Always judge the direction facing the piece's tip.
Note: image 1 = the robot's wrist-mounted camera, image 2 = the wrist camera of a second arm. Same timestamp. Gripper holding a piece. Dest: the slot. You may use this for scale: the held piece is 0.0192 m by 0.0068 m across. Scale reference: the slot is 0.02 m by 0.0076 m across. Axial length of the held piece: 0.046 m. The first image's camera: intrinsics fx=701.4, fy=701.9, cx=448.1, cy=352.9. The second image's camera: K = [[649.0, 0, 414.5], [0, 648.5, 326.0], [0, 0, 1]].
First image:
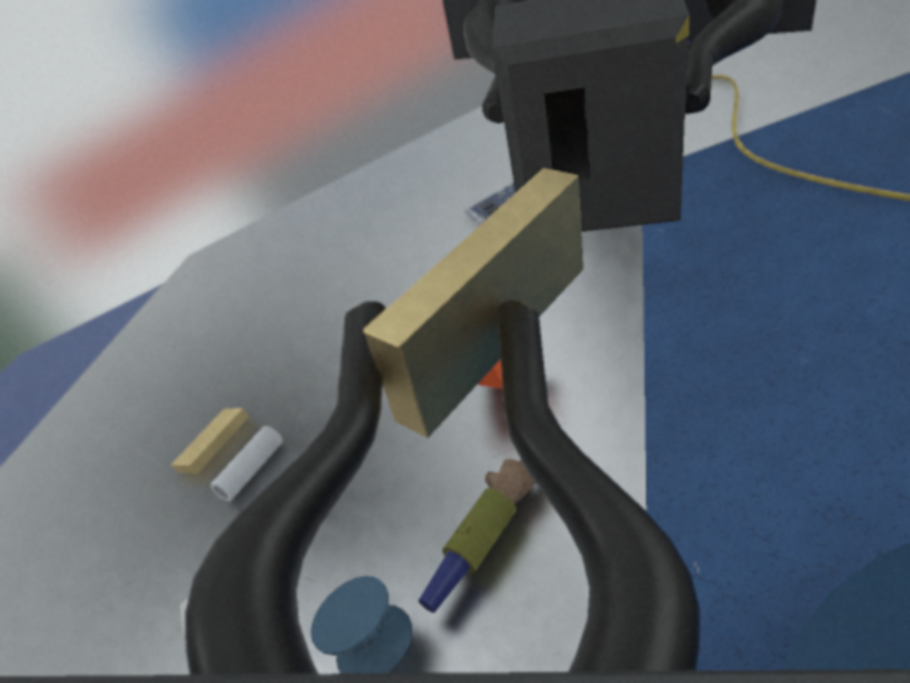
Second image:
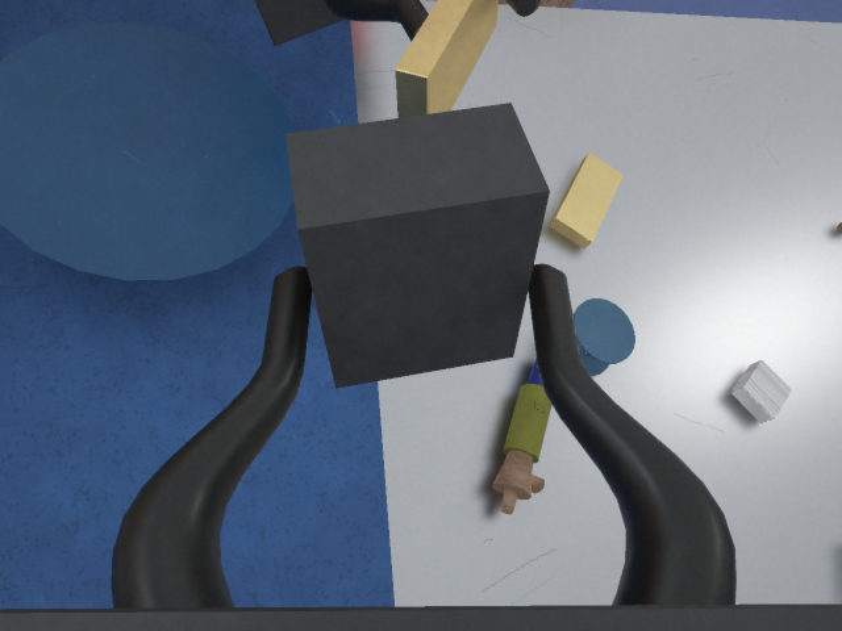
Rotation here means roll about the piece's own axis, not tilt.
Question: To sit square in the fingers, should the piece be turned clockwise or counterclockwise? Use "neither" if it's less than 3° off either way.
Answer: counterclockwise

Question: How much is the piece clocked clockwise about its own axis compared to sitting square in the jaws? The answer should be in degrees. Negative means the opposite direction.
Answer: 13
